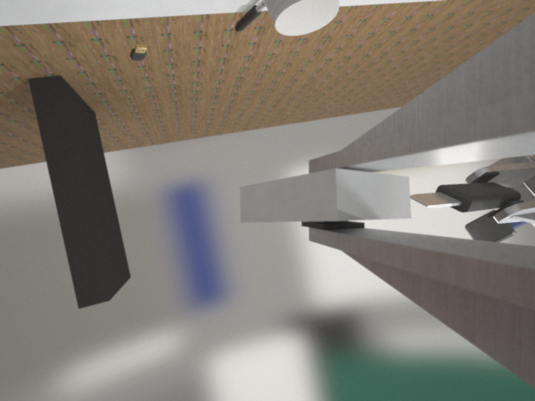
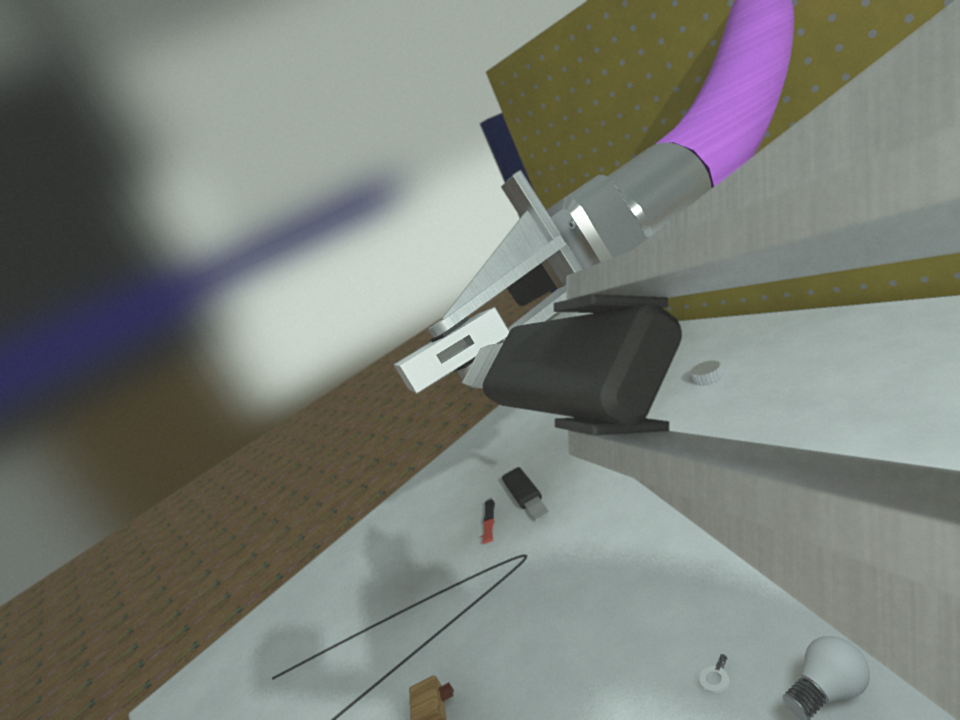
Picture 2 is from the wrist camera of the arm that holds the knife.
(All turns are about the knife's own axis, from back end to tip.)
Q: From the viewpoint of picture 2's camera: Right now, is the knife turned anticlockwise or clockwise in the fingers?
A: Clockwise
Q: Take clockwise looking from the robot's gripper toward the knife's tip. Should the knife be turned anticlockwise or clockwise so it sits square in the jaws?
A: Anticlockwise
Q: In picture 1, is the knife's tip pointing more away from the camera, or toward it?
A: Toward
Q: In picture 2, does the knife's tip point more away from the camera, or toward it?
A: Away
